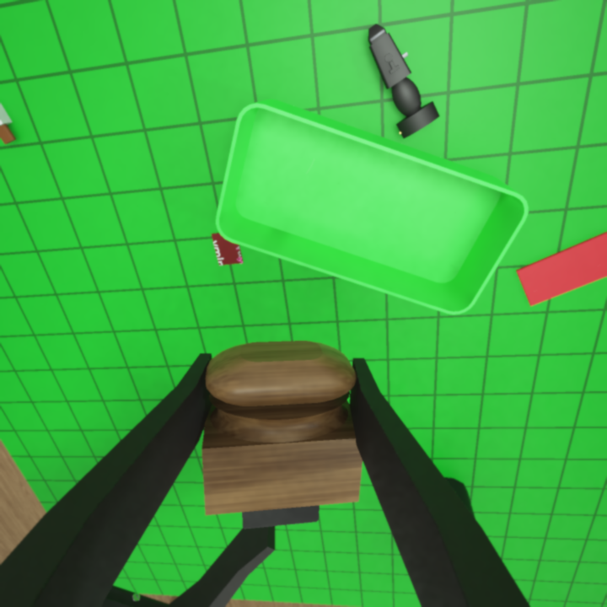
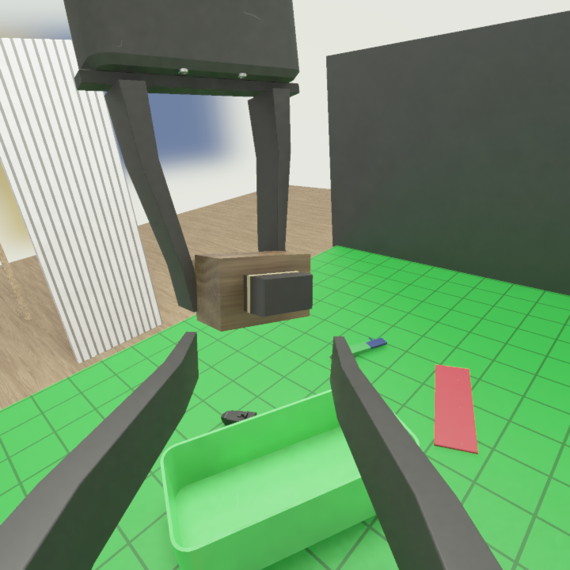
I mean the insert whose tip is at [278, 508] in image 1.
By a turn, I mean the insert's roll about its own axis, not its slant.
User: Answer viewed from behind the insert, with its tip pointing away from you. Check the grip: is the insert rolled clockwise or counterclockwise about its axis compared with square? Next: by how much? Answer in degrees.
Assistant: 9° counterclockwise
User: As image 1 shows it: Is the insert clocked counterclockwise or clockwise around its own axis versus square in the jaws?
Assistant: Counterclockwise
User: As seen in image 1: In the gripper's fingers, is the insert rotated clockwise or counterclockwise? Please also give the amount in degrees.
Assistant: 9° counterclockwise
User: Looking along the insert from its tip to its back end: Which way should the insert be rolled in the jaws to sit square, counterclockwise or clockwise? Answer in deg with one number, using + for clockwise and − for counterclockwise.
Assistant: -9
